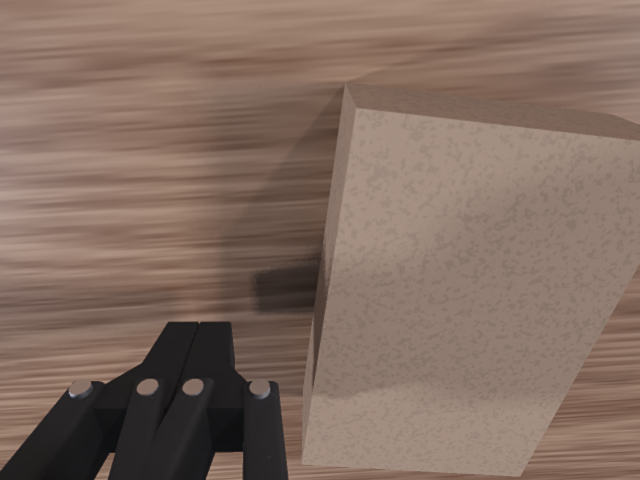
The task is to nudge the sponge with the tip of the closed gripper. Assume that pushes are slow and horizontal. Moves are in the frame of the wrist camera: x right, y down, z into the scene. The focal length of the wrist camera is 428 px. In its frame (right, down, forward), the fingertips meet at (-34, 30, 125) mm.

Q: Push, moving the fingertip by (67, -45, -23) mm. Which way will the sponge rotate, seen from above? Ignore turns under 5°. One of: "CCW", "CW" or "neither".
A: CW
